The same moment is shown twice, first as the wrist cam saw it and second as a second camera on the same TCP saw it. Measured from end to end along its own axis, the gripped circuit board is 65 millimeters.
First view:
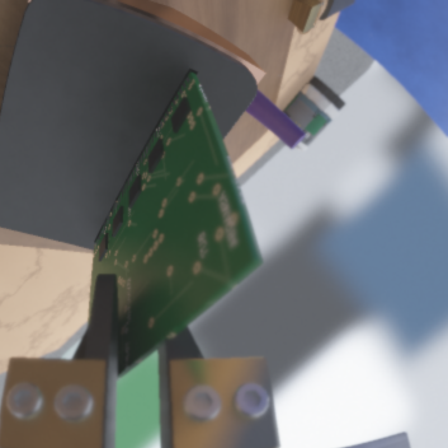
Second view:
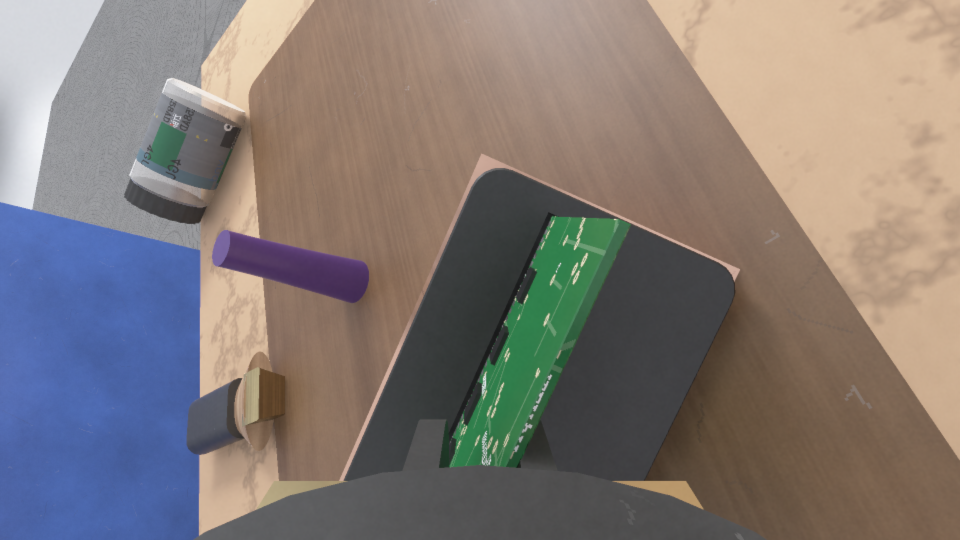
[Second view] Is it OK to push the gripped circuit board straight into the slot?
Yes. It's lined up and straight, so slide it straight in.
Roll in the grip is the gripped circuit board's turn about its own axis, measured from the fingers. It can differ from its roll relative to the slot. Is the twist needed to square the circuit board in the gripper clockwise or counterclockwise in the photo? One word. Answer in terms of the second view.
counterclockwise
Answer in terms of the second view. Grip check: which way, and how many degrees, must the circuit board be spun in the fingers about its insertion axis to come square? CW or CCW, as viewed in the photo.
CCW 24°
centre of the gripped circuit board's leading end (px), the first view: [133, 174]
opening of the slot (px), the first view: [134, 171]
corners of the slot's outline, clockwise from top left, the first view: [188, 70], [197, 74], [100, 242], [94, 241]
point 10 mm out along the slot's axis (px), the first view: [134, 190]
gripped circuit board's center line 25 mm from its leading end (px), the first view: [133, 227]
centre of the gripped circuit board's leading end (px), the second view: [485, 371]
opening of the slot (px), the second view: [484, 367]
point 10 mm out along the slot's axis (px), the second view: [484, 380]
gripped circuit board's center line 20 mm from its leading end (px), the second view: [485, 398]
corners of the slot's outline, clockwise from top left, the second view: [547, 215], [557, 219], [424, 512], [414, 508]
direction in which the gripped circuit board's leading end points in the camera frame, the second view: [0.01, -0.10, 1.00]
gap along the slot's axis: 1.9 mm
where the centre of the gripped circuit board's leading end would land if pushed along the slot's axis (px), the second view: [485, 369]
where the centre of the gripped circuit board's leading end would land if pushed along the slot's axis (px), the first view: [133, 170]
